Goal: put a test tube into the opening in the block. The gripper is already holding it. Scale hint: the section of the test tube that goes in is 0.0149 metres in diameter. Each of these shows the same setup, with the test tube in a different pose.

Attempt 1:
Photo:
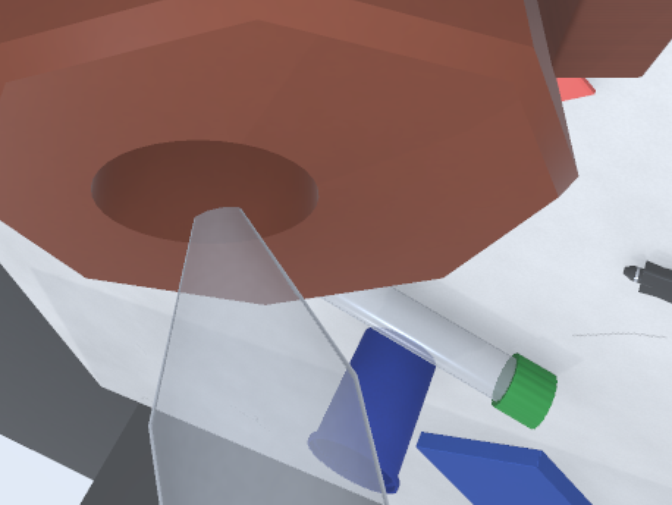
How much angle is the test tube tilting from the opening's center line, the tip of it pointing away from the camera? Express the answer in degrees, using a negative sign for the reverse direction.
-9
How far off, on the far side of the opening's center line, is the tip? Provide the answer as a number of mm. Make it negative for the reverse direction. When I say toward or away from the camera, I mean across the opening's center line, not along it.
1.7
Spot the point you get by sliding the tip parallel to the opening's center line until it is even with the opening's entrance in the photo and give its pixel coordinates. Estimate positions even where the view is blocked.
(218, 207)
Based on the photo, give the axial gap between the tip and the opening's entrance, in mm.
0.7 mm

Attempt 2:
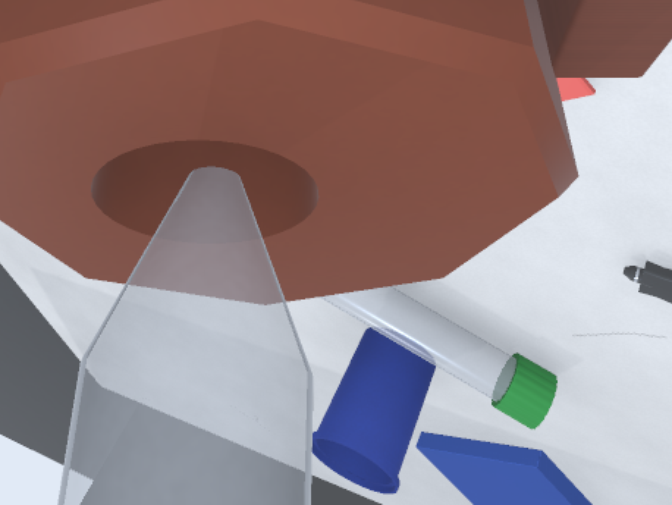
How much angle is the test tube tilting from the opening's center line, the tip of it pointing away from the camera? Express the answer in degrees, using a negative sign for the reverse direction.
-4
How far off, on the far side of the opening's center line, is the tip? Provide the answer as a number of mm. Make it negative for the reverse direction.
-3.7
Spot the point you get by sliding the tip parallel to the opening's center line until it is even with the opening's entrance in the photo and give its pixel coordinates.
(215, 174)
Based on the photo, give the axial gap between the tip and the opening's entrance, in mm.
0.3 mm

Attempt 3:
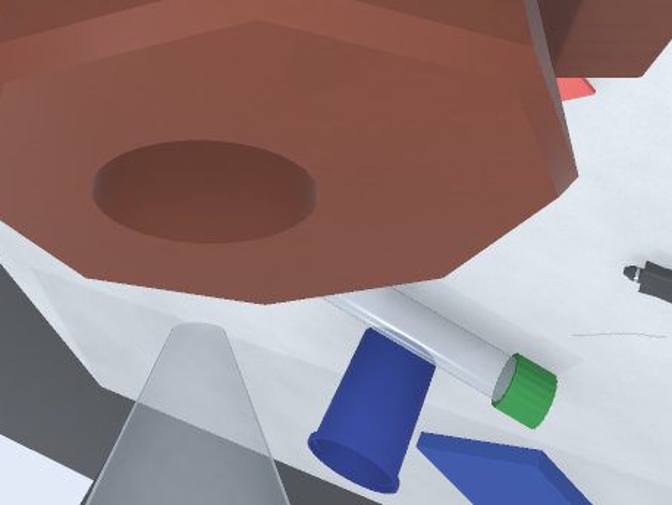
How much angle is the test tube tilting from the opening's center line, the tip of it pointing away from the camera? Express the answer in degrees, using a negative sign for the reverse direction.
0
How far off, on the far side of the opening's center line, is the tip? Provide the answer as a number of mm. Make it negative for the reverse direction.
0.0
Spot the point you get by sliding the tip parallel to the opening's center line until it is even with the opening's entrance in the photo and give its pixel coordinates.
(205, 196)
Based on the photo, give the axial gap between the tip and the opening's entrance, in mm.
10.1 mm

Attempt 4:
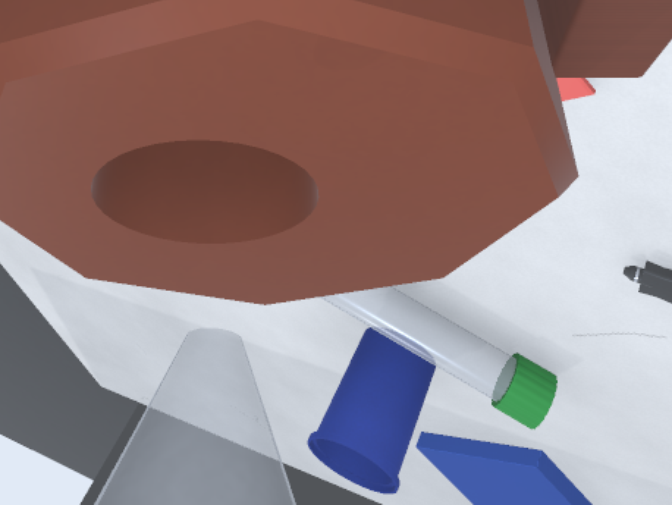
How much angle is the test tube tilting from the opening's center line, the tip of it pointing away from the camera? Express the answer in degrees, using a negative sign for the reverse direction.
0
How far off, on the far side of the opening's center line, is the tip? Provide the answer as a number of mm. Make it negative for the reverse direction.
-1.3
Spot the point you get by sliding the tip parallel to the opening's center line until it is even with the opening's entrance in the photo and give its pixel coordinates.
(220, 189)
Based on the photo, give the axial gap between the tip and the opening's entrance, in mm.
10.9 mm

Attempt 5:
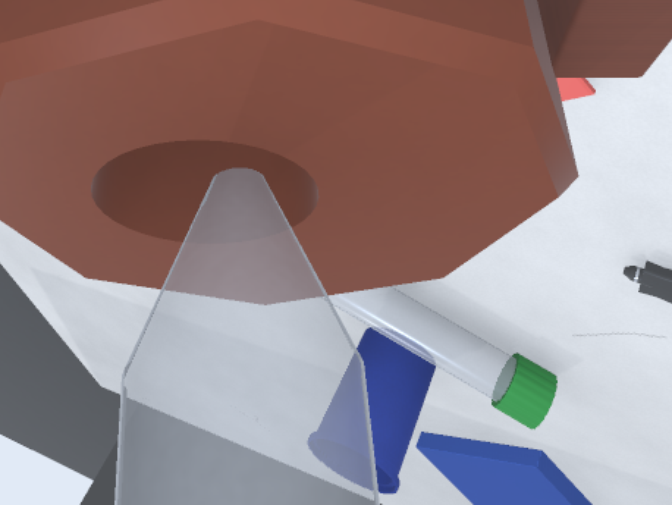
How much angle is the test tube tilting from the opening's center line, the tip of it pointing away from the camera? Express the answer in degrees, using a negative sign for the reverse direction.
2
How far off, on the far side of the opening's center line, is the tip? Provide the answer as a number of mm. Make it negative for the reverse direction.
-4.9
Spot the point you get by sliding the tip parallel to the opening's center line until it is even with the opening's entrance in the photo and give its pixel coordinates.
(238, 167)
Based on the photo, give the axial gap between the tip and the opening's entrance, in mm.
1.1 mm

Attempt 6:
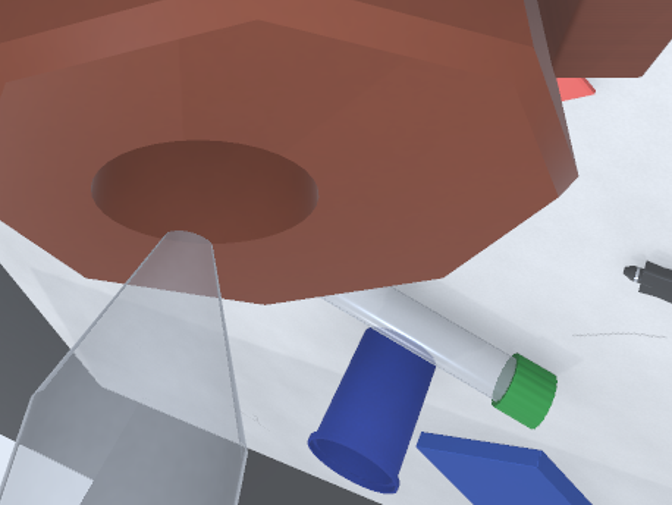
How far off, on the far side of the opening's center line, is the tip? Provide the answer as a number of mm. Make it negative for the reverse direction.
2.2
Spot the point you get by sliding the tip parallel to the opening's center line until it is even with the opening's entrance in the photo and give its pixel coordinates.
(190, 209)
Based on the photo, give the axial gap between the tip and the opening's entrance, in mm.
2.7 mm

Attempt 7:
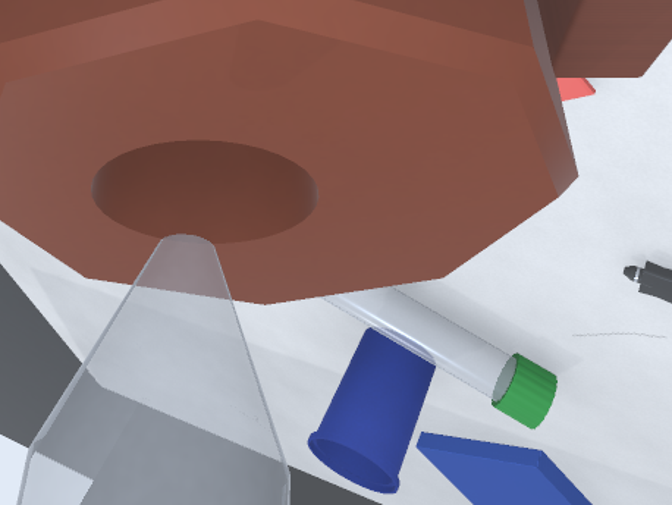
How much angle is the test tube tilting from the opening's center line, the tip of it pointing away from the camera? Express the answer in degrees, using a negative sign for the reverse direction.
3
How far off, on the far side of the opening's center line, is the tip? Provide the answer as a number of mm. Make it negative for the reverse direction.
-5.9
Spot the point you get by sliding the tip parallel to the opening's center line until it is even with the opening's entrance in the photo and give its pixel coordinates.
(192, 158)
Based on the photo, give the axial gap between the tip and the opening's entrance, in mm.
6.5 mm

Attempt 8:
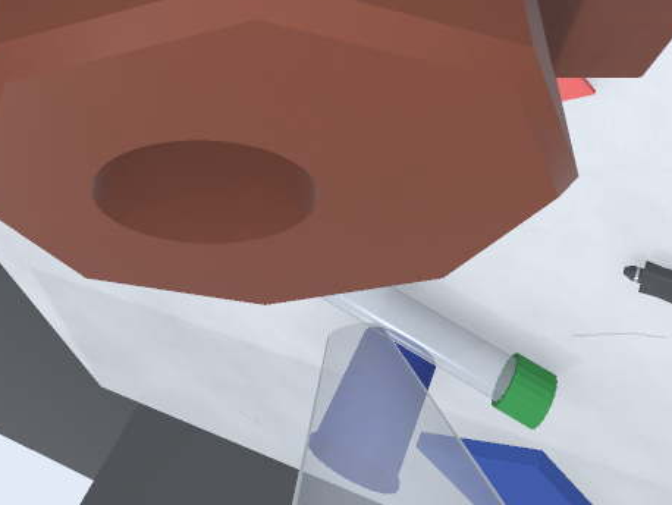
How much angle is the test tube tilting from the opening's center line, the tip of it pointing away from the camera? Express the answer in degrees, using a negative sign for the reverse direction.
-1
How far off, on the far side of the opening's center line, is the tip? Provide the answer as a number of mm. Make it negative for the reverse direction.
-3.6
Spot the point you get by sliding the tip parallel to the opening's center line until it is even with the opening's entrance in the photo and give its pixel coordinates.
(347, 174)
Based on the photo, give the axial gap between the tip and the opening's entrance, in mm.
11.3 mm
